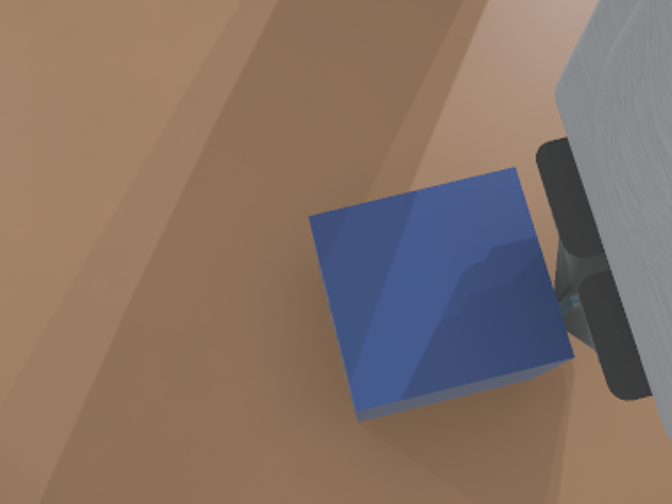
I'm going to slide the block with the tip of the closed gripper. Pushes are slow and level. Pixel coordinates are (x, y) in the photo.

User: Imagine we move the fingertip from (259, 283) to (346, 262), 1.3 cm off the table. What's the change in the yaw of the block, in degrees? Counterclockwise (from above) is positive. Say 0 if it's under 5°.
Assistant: -9
